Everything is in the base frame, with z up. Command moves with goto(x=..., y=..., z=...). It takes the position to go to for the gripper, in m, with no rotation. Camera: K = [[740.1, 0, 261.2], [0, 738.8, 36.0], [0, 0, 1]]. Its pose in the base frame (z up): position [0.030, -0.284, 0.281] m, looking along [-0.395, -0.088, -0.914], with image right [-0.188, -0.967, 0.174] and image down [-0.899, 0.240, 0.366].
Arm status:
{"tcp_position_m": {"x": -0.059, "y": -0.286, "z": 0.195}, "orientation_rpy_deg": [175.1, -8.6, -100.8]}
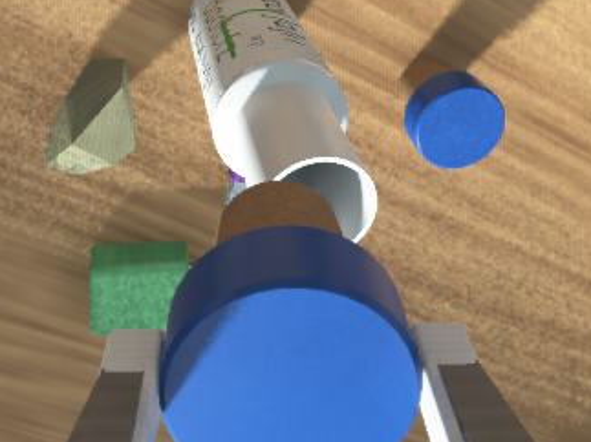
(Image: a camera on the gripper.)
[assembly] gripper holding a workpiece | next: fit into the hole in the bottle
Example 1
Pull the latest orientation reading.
[175.1, -8.6, -100.8]
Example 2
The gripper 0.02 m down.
goto(x=-0.059, y=-0.286, z=0.175)
